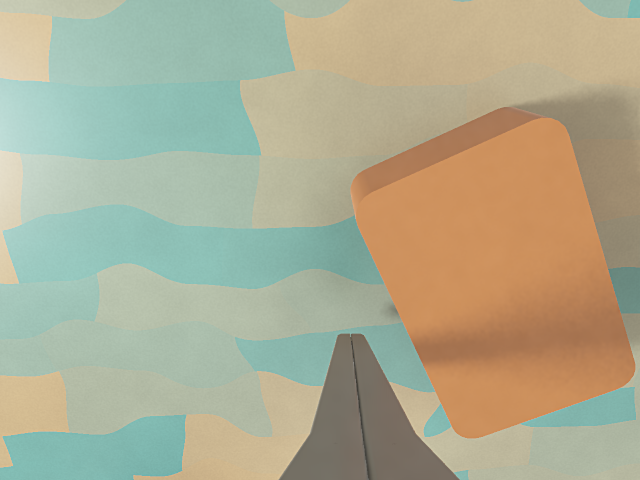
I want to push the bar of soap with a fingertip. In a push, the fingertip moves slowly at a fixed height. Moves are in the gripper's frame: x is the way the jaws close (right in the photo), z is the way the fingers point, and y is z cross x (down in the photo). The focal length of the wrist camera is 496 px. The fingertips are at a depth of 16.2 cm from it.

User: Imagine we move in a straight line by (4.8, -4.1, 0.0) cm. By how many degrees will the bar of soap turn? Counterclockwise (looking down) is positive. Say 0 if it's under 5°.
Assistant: -37

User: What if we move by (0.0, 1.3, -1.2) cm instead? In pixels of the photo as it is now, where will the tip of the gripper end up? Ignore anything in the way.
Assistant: (351, 393)

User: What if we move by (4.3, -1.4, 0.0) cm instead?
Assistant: (486, 302)

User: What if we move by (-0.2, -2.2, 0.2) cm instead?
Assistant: (346, 275)
